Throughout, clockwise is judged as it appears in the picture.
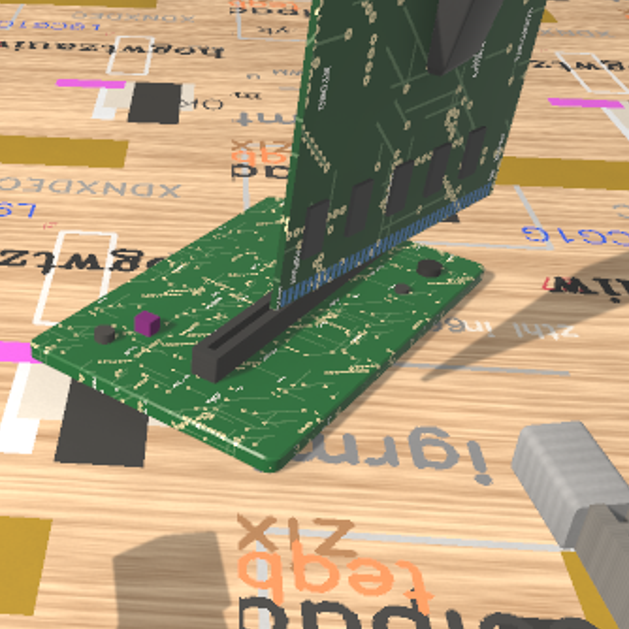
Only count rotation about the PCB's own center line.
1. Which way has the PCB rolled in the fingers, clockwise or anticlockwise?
clockwise
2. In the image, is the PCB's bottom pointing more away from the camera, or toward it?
away
